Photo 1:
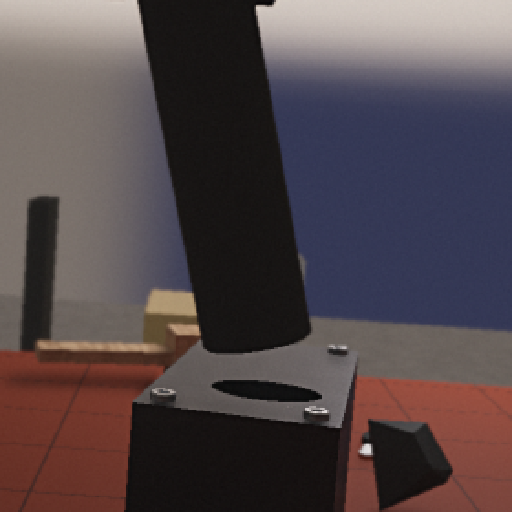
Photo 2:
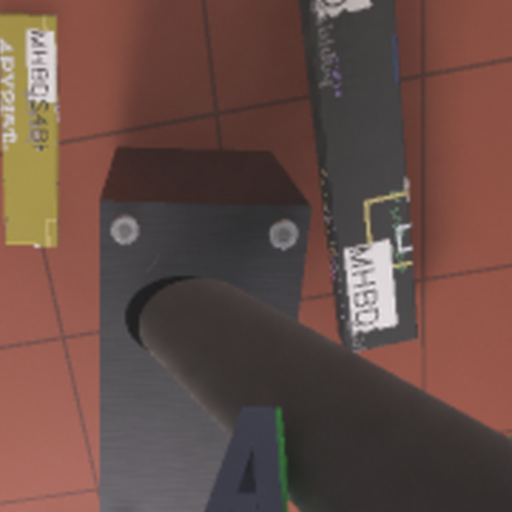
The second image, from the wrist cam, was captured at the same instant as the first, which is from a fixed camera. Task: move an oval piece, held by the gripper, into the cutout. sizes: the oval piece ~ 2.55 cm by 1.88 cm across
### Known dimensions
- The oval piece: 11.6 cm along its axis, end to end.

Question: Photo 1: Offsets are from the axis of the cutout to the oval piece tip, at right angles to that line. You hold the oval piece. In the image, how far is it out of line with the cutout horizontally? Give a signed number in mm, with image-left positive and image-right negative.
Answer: +3.0 mm
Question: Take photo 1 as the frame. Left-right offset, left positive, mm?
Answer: 3.0 mm
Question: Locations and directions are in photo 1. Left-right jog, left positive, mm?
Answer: -3.0 mm
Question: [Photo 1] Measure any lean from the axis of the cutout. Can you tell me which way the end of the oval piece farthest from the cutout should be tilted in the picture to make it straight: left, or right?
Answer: Right
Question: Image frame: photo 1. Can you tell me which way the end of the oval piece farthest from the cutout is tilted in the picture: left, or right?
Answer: Left
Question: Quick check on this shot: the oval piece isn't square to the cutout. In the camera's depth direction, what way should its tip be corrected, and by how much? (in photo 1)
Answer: Toward the camera, 5°
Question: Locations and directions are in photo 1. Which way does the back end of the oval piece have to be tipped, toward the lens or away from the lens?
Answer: Away from the lens
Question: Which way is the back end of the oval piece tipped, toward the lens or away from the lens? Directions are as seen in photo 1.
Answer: Toward the lens
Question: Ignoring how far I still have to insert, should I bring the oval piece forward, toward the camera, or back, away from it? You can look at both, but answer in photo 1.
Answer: I should bring it back.
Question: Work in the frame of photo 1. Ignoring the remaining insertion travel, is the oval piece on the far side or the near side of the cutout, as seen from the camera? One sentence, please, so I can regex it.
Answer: It is on the near side.
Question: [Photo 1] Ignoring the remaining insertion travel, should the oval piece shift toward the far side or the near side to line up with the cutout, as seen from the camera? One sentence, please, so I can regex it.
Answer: It should shift toward the far side.
